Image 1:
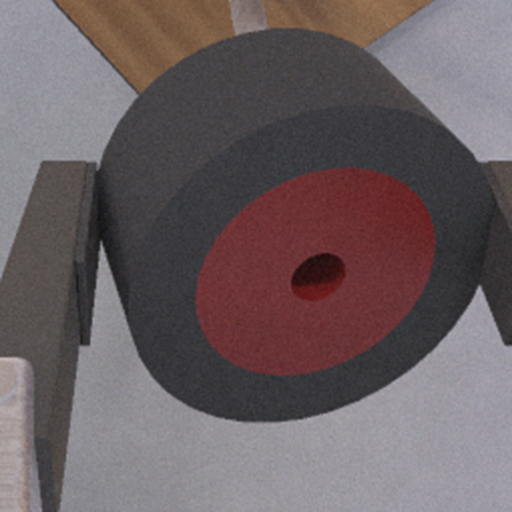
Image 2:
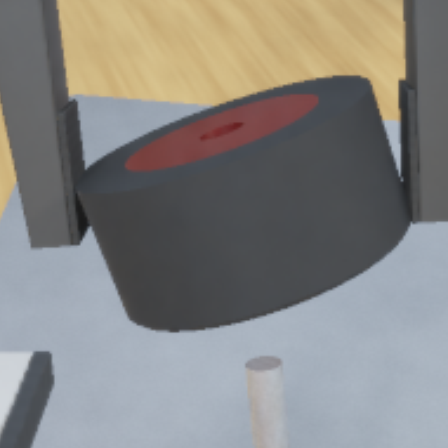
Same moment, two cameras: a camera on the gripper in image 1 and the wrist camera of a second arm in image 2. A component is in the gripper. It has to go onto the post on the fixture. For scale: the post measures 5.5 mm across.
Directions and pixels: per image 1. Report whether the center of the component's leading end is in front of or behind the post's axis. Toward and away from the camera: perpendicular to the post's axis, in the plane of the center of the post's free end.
behind

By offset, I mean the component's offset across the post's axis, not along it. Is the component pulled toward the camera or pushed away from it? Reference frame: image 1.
pushed

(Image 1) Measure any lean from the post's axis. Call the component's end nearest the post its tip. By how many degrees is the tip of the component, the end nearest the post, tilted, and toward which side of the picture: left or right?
14° to the left

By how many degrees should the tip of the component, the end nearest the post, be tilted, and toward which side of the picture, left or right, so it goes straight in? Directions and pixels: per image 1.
14° to the right

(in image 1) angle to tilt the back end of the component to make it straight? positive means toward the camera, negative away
+4°

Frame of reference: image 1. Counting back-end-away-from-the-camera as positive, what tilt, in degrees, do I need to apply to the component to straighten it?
-4 degrees

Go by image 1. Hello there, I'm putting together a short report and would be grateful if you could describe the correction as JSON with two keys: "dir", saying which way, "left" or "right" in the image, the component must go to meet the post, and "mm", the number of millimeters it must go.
{"dir": "right", "mm": 3.1}

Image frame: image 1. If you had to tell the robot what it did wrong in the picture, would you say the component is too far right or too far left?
I'd say it's too far left.
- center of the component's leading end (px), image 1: (258,179)
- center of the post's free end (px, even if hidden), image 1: (265,94)
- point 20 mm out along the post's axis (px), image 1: (281,169)
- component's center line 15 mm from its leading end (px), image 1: (300,247)
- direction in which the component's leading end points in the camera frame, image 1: [-0.26, -0.45, 0.85]
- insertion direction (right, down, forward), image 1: [-0.02, -0.45, 0.89]
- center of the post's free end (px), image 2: (263,363)
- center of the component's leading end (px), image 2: (269,264)
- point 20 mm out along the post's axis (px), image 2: (251,231)
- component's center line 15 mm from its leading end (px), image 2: (234,168)
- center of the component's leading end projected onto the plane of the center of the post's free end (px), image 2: (276,346)
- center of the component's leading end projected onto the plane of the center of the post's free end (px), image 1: (249,130)

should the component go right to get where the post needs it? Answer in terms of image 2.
no

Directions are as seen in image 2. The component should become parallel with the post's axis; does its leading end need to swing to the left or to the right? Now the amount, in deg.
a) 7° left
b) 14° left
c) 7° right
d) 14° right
b

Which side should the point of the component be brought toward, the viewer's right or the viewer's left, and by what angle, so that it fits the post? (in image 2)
The viewer's left, 14°
